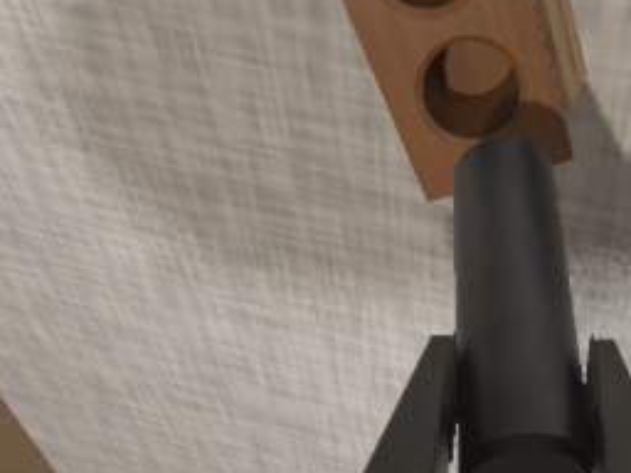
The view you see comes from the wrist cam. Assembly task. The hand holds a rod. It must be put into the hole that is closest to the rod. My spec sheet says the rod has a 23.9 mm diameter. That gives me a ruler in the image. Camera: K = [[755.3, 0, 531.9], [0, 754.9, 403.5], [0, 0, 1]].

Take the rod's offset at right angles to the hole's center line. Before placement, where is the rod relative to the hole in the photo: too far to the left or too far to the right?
It's too far to the right.

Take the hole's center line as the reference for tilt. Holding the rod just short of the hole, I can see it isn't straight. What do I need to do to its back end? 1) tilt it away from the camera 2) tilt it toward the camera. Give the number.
2

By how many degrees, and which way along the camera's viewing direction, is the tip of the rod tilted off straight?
11.4° toward the camera

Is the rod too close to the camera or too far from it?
Too far

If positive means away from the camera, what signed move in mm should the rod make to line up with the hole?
-7.1 mm
